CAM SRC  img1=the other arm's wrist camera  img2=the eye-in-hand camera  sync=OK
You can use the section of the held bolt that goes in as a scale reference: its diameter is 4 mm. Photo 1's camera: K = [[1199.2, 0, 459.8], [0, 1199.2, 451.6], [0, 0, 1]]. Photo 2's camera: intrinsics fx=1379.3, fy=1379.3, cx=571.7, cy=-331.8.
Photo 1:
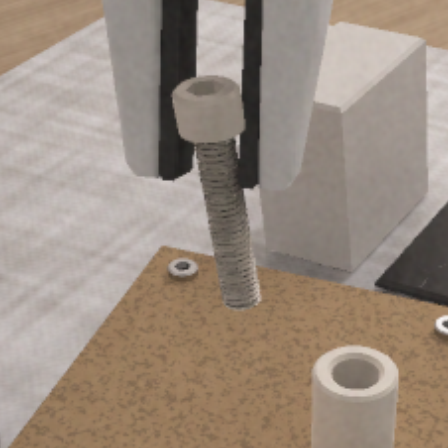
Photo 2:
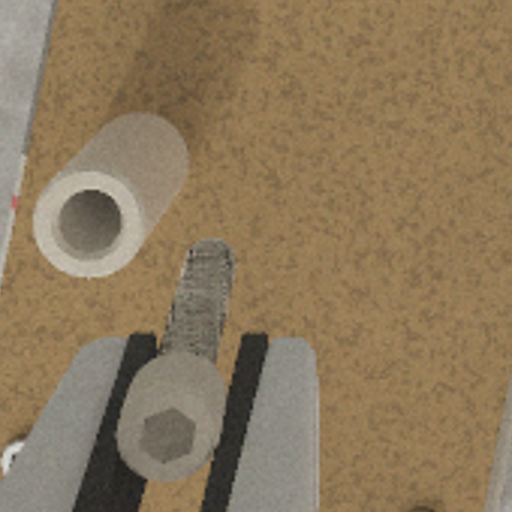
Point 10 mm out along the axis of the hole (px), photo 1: (359, 296)
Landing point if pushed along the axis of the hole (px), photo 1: (244, 361)
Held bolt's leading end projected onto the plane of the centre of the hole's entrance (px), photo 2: (234, 220)
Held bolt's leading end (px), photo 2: (211, 261)
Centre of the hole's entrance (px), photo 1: (355, 370)
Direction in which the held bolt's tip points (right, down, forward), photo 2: [-0.15, -0.04, 0.99]
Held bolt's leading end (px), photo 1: (242, 300)
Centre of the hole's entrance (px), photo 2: (88, 223)
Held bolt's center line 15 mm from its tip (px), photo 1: (219, 168)

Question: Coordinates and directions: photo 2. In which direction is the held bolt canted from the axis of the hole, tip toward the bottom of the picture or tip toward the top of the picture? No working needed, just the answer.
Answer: Up

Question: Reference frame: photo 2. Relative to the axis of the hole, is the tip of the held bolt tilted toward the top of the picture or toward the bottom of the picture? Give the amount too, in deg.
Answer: 2.4 degrees up
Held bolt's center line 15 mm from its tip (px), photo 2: (185, 364)

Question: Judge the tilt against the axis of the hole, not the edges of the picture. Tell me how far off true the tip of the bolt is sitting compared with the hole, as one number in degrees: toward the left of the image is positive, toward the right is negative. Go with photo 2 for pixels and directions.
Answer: 6.9°

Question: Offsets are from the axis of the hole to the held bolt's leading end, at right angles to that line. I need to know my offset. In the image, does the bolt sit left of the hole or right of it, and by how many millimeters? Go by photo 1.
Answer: Left of it, 12.0 mm

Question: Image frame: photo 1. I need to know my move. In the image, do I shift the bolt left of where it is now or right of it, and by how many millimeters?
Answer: Right of it, 12.0 mm
